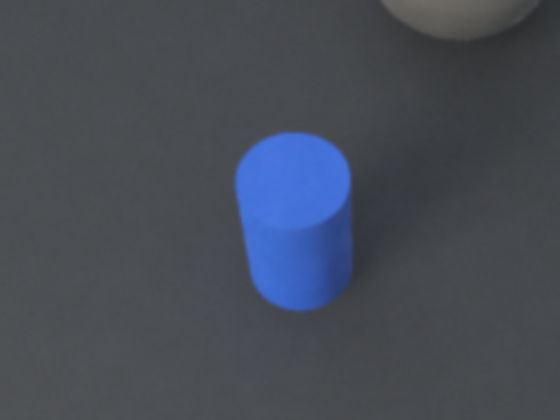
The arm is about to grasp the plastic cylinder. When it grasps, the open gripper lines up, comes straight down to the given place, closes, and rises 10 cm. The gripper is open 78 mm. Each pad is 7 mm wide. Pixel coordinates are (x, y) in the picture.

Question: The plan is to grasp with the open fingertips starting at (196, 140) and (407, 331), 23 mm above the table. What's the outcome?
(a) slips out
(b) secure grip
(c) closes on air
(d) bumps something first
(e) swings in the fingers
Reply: b
